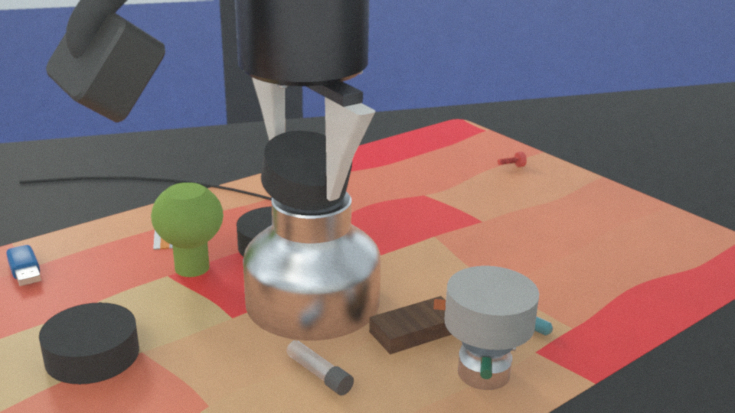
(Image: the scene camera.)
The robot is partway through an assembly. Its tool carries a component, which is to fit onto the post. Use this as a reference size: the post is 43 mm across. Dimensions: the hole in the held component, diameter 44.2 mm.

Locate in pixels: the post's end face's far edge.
(311, 182)

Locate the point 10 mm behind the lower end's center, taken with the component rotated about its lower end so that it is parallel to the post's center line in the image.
(303, 165)

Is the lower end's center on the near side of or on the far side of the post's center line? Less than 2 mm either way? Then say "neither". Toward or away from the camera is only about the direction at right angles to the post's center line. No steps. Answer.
far side

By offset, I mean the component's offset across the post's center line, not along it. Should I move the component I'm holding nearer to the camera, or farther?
I should move it nearer.

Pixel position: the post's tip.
(311, 198)

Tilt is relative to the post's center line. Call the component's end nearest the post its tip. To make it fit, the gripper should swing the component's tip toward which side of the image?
Right

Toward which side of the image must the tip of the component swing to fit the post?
Right

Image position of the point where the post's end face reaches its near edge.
(312, 216)

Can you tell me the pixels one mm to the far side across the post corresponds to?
0.8

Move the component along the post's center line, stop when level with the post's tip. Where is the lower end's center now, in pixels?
(304, 193)

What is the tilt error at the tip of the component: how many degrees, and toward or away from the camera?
14.2° away from the camera

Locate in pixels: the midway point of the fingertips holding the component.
(305, 179)

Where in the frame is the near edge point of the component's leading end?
(302, 210)

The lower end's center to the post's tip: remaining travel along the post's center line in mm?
6.8 mm

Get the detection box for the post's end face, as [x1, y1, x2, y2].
[273, 182, 349, 216]

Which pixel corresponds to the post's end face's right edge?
(349, 197)

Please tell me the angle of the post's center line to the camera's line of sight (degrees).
63.7°

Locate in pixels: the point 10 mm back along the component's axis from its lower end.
(306, 167)
